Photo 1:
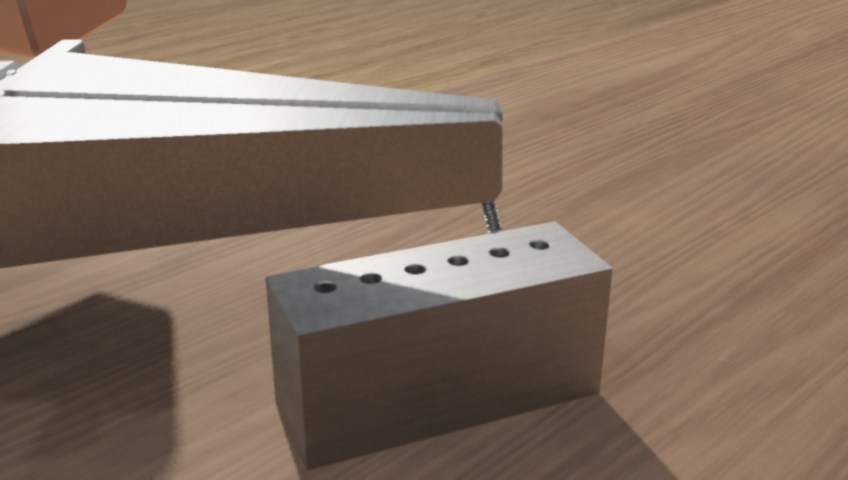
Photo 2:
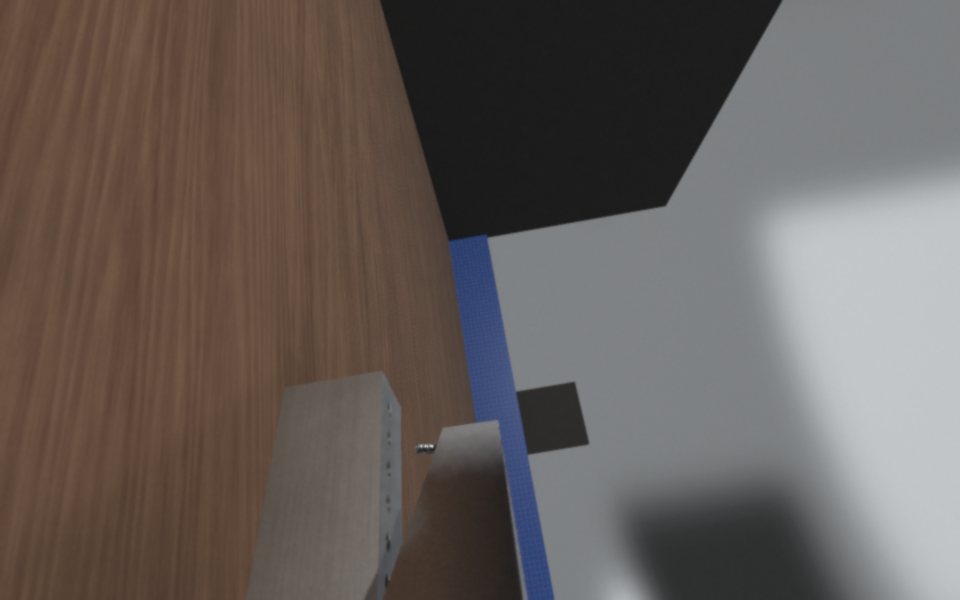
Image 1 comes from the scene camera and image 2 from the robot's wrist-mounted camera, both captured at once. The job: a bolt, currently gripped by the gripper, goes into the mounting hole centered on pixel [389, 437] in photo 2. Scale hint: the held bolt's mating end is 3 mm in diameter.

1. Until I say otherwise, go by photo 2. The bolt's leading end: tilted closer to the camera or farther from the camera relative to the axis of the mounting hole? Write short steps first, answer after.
If it were straight, the bolt would be seen about 79° from end-on
It's seen about 68° from end-on
Its rear end leans 79 - 68 = 11° closer to the camera, so its leading end points farther from the camera
Final answer: Farther
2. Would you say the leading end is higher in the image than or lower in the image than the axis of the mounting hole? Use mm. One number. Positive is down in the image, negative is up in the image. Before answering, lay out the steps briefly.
Leading end at (416, 449), mounting hole at (389, 437)
Gap along the axis ≈ 7.6 mm
Pushed straight in, it lands at (392, 453)
Its miss has a component of 15.8 px down in the image
Scale that way ≈ 3.37 px/mm
Offset = 15.8 / 3.37 = 4.7 mm
Final answer: 4.7
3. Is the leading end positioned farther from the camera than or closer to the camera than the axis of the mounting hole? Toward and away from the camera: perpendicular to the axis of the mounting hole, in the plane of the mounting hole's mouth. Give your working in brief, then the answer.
Photo 2: leading end at (416, 449), mounting hole at (389, 437)
Photo 1: leading end at (495, 230), mounting hole at (499, 252)
Let g be the gap along the axis, d the offset away from photo 2's camera, and s the offset downward in photo 2
s ≈ 4.7 mm
In photo 2 it looks 7.9 mm out along the axis: 0.97 g + 0.24 d = 7.9
In photo 1 it looks -1.2 mm across the axis (right is positive): 0.81 d - 0.58 s = -1.2
Solving: g = 7.7 mm, d = 1.9 mm
Final answer: Farther
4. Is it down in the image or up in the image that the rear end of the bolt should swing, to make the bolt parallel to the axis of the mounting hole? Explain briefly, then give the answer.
Leading end at (416, 449)
10 mm back along its center line: (447, 449)
If it were straight, that would be at (448, 443)
The difference has a component of 4.9 px down in the image
At about 3.41 px/mm, that's 4.9 / 3.41 = 1.4 mm
Its rear end leans asin(1.4 / 10) = 8° that way, so its leading end points up in the image
Final answer: Up
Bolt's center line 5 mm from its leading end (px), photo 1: (489, 209)
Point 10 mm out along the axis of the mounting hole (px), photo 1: (501, 210)
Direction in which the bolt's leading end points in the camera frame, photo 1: [0.25, 0.88, 0.42]
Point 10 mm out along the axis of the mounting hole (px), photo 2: (420, 432)
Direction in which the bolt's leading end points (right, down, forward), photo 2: [-0.96, 0.09, 0.26]
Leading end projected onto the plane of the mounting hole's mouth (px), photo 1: (493, 263)
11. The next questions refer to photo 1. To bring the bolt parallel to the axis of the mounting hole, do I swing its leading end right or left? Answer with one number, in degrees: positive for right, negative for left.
-15
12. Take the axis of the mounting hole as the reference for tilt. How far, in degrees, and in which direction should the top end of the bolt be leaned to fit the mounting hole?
15° to the right
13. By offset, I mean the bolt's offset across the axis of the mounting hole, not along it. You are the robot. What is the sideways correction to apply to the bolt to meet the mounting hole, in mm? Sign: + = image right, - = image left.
+1.2 mm
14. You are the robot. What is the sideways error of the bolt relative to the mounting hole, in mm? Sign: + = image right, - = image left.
-1.2 mm
